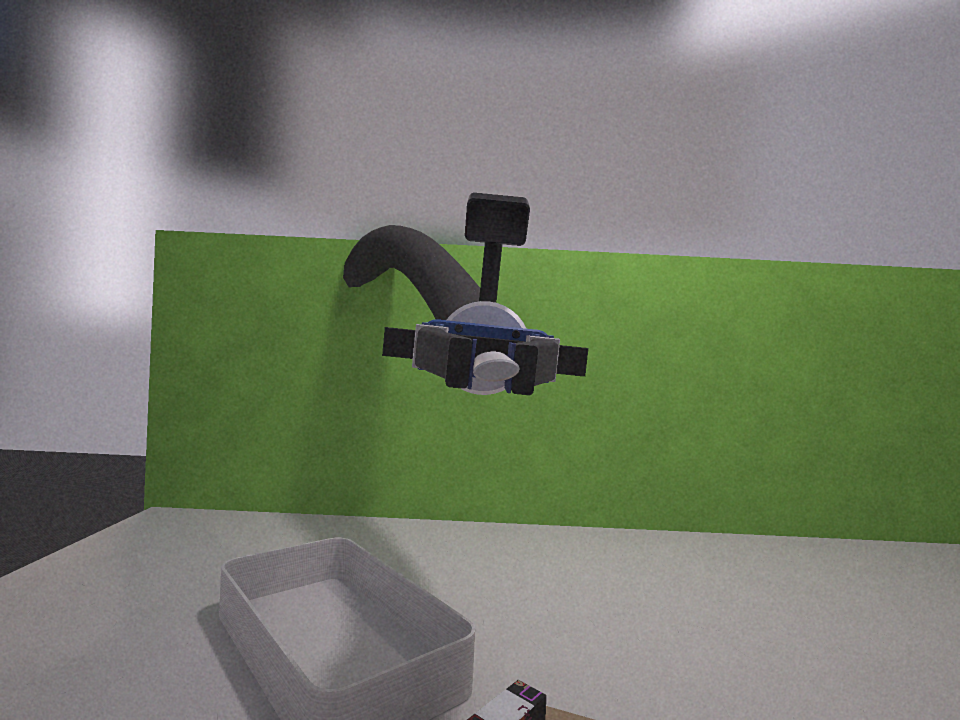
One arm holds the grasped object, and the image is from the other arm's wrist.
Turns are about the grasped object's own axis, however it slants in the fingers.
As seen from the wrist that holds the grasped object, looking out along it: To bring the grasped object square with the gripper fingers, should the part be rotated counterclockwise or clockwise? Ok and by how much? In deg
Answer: 11° counterclockwise

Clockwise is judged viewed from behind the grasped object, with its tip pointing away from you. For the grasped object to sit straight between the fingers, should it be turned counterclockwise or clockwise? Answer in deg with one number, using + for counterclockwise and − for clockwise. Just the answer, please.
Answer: 11

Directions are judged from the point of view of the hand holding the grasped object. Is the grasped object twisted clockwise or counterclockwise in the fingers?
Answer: clockwise
